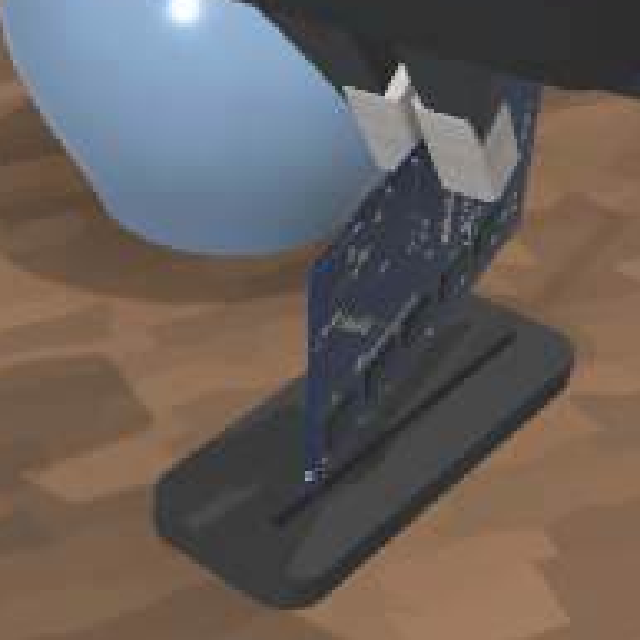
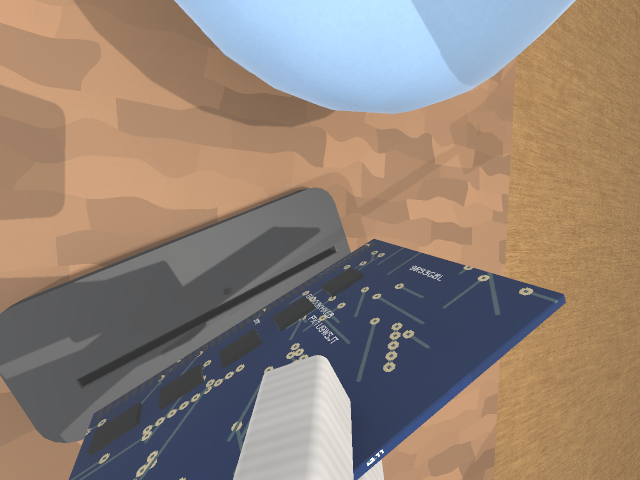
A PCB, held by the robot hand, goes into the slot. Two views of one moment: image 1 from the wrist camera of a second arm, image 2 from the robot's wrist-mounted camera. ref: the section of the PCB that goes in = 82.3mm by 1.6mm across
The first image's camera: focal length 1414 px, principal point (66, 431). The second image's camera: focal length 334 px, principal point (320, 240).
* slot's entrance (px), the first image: (406, 419)
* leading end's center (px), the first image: (420, 350)
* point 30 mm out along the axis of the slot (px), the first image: (428, 294)
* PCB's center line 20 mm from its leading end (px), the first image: (428, 273)
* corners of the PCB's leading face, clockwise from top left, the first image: (508, 228), (515, 231), (318, 490), (310, 486)
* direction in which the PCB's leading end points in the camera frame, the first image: [0.12, 0.65, 0.75]
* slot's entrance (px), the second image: (231, 303)
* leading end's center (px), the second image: (252, 317)
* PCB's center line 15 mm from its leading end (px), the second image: (265, 342)
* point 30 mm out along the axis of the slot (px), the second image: (270, 330)
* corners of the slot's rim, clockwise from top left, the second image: (83, 376), (332, 247), (334, 253), (88, 384)
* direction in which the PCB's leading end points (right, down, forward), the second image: [-0.38, -0.16, 0.91]
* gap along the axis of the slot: 17.1 mm
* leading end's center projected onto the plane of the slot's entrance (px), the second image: (232, 304)
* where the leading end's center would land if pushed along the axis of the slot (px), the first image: (407, 419)

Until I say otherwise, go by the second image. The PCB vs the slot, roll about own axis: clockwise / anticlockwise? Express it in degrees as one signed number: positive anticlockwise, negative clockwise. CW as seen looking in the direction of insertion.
8

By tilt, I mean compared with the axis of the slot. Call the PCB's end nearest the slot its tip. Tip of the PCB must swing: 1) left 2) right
1

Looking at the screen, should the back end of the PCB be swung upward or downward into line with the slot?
upward
